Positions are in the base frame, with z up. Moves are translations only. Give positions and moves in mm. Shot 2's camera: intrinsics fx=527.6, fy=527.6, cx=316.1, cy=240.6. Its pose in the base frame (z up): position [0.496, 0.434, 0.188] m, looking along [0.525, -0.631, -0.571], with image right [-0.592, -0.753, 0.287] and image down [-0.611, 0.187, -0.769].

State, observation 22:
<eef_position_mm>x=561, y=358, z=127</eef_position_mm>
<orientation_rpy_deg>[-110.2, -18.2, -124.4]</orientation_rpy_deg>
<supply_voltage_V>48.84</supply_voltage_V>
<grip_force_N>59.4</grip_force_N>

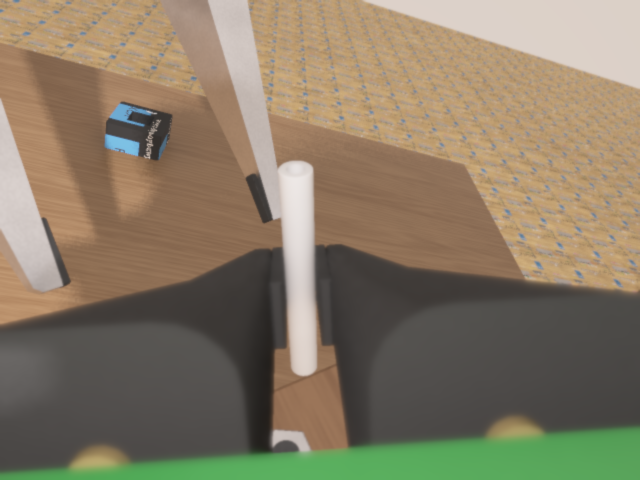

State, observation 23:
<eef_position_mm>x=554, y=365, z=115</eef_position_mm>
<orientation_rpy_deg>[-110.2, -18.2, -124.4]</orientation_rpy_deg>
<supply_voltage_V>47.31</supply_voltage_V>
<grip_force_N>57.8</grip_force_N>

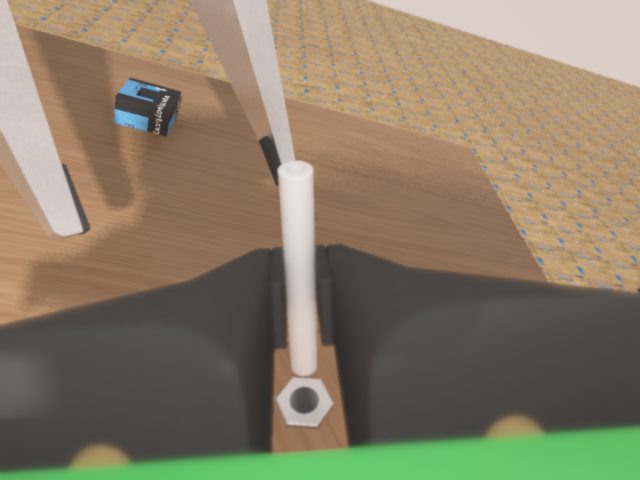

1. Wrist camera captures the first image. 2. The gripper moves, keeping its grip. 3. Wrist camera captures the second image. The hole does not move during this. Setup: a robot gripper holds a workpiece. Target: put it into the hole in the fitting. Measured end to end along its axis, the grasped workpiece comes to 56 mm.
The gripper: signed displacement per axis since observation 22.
x=-7, y=7, z=-12
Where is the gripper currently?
x=554, y=365, z=115
